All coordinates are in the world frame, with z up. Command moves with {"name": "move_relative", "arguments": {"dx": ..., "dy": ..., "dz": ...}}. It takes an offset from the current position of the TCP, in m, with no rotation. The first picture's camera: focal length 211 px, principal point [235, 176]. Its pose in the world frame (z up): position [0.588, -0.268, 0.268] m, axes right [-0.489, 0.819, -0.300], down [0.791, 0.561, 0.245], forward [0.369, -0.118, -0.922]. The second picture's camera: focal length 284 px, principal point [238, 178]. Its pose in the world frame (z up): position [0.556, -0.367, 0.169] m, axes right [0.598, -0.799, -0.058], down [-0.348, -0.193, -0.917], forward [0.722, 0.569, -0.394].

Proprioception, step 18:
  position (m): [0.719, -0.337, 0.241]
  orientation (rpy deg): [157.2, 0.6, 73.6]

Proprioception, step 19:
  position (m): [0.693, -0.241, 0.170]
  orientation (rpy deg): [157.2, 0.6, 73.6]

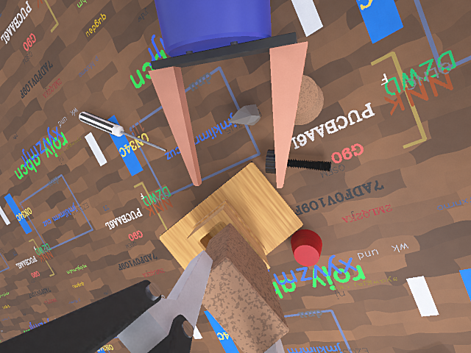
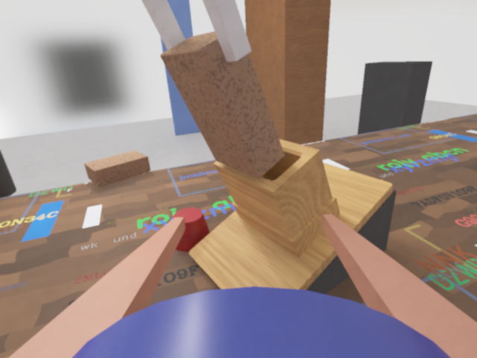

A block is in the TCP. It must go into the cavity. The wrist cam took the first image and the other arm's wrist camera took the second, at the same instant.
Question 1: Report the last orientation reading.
[157.2, 0.6, 73.6]
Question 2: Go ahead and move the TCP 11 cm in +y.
{"name": "move_relative", "arguments": {"dx": 0.000, "dy": 0.110, "dz": 0.000}}
